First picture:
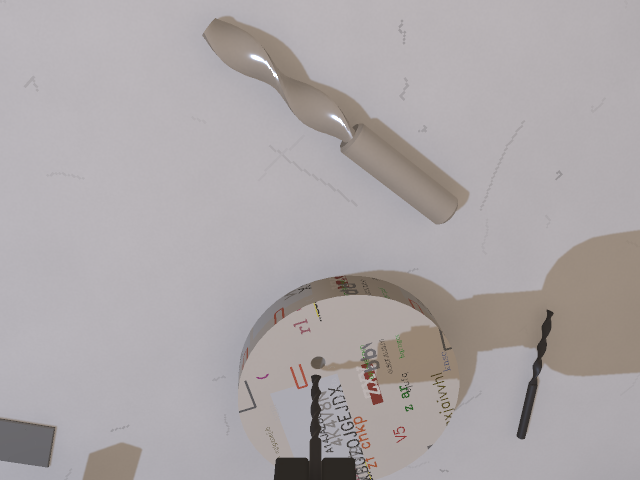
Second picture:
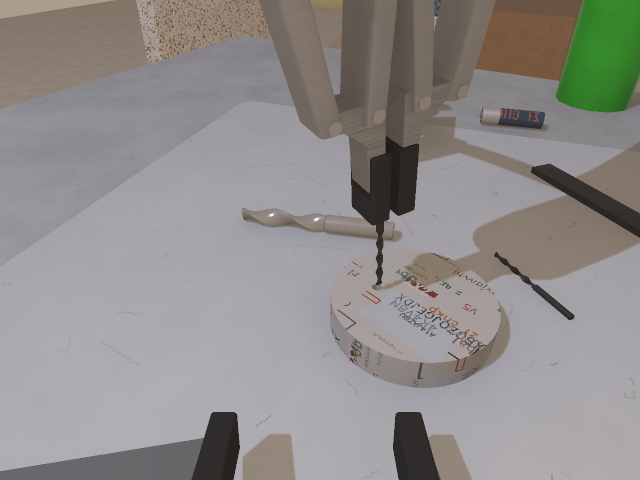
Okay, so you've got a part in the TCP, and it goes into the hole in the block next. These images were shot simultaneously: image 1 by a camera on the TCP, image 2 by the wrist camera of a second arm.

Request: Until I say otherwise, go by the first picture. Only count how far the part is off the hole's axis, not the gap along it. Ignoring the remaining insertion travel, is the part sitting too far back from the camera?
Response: Yes.

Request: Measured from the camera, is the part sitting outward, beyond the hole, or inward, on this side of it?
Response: Outward

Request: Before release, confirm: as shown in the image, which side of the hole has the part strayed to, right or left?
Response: Left

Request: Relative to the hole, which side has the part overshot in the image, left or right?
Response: Left

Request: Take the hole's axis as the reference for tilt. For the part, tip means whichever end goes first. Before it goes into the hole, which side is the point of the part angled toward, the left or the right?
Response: It's angled toward the right.
